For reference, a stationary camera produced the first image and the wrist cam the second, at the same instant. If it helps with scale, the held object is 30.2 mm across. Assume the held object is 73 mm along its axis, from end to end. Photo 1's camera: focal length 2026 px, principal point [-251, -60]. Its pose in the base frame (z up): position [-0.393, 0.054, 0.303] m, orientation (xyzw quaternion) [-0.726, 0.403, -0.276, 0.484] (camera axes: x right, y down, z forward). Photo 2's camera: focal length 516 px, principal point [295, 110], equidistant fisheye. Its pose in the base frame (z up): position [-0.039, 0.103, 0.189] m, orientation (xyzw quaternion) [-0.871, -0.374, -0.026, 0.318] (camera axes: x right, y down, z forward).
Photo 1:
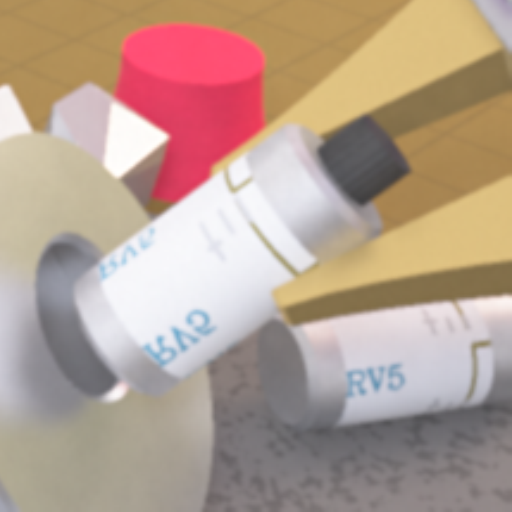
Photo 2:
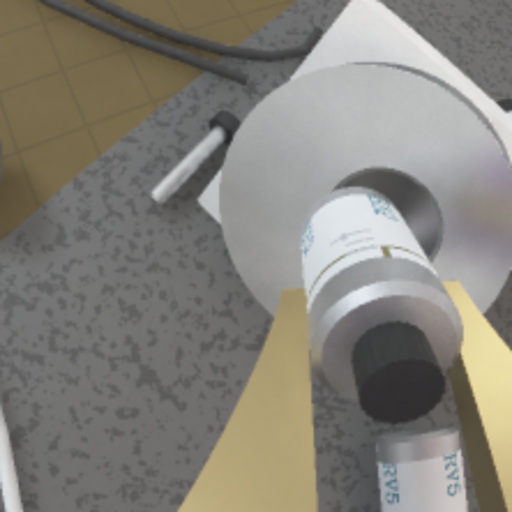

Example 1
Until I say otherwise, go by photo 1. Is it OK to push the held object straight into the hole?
Not yet. Swing the held object's back end 19° toward the bottom of the picture and 13° nearer to the camera, pivoting on its leading end. Move the held object 7 mm toward the top of the picture and 4 mm further from the camera. Then push it straight in.
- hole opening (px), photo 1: [87, 316]
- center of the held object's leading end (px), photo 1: [112, 341]
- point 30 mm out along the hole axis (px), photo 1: [203, 284]
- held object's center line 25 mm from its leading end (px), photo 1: [203, 276]
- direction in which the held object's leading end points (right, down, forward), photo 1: [-0.71, 0.62, 0.33]
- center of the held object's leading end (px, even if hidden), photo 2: [351, 233]
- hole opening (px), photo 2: [381, 227]
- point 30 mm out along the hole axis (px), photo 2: [355, 268]
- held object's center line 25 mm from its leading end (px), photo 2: [363, 270]
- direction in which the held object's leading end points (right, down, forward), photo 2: [-0.02, -0.15, 0.99]
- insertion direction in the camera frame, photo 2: [0.37, -0.14, 0.92]
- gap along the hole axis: 7 mm
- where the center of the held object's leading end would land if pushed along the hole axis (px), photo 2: [357, 225]
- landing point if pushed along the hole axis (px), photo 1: [87, 348]
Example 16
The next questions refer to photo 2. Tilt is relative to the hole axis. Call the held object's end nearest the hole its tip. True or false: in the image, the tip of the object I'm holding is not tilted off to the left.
False
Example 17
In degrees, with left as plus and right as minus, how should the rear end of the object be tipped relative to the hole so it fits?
+23°
